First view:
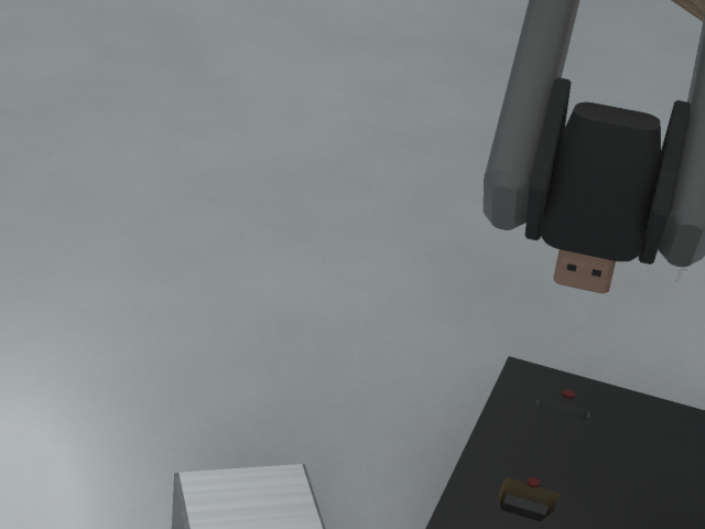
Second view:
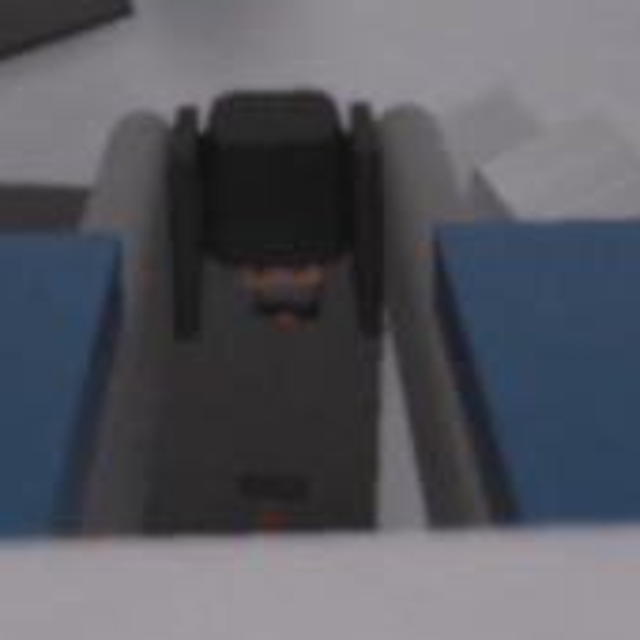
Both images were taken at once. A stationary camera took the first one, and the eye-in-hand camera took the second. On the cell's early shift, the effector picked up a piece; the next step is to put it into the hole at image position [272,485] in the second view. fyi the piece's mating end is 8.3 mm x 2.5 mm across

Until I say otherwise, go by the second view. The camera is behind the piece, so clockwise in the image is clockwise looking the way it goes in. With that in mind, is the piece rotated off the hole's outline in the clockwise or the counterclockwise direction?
It's rotated off in the counterclockwise direction.
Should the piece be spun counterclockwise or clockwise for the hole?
Clockwise
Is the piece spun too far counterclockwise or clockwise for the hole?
Counterclockwise
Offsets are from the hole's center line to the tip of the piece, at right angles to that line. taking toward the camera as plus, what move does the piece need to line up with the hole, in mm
+9.1 mm
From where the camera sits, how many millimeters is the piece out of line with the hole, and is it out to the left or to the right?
1.3 mm, to the right
